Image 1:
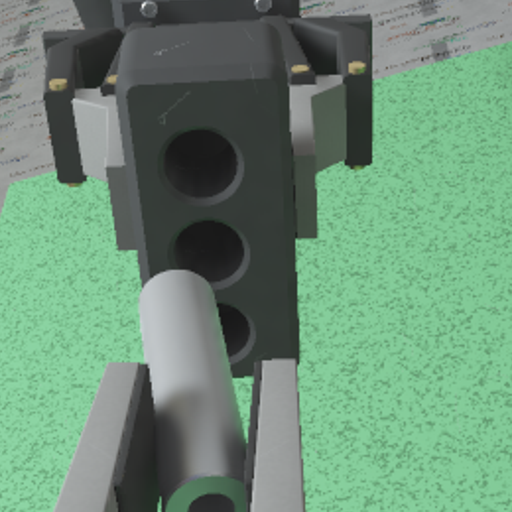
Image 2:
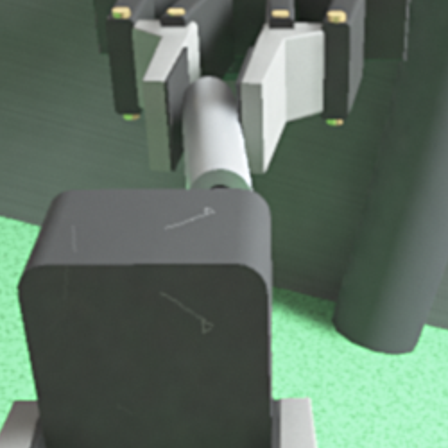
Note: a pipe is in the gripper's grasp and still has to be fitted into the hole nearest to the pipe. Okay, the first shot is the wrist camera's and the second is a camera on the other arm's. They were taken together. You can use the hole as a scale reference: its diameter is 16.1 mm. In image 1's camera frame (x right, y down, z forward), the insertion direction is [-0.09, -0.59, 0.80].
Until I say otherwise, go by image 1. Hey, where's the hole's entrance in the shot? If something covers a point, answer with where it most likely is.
(200, 166)
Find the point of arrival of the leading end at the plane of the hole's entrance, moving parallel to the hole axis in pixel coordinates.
(180, 184)
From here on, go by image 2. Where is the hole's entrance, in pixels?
(178, 298)
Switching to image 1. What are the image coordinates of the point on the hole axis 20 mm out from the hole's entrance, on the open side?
(200, 209)
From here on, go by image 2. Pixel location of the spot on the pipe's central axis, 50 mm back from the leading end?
(209, 115)
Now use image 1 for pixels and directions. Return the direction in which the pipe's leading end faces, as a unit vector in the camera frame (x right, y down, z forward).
[-0.18, -0.58, 0.80]
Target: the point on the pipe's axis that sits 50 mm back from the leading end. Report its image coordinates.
(205, 474)
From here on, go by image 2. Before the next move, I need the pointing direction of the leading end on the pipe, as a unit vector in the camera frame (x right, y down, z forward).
[0.11, 0.61, -0.78]
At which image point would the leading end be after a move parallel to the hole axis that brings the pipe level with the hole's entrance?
(206, 317)
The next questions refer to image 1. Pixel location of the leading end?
(176, 303)
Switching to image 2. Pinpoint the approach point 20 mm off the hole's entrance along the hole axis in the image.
(186, 246)
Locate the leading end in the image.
(220, 199)
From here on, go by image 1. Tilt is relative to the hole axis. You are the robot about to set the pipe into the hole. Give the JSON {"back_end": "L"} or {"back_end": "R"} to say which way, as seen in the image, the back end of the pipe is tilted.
{"back_end": "R"}
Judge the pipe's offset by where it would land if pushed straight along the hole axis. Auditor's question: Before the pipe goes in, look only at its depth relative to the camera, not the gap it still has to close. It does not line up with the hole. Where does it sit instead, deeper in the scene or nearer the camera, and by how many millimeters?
Deeper in the scene, 4.3 mm
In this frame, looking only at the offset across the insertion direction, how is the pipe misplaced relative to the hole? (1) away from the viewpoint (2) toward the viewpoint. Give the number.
1
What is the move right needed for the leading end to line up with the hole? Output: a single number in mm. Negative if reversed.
4.3
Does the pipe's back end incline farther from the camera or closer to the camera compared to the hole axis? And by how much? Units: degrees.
Closer, 1°
